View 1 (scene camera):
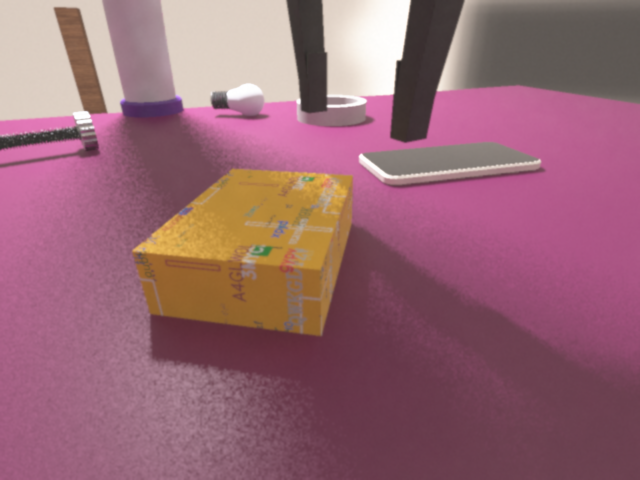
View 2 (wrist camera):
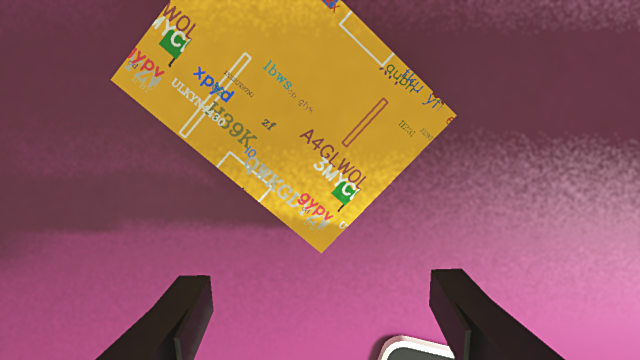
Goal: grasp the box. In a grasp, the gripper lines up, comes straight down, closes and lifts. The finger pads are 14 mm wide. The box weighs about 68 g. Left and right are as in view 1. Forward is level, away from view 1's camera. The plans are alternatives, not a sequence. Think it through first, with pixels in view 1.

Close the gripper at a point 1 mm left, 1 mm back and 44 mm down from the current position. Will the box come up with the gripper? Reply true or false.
Open fingertips: (317, 178) and (390, 217)
Their height above the table: 20 mm
Way in: clear.
The fingers overlap it by 13 mm from their tips.
They only catch its edge, so the first finger pushes it aside.
Answer: false

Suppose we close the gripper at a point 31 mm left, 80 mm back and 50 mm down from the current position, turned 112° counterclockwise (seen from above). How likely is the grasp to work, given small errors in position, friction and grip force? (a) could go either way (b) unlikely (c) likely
Open fingertips: (231, 322) and (340, 242)
Their height above the table: 14 mm
Way in: a finger hits the box at (331, 206).
Answer: b
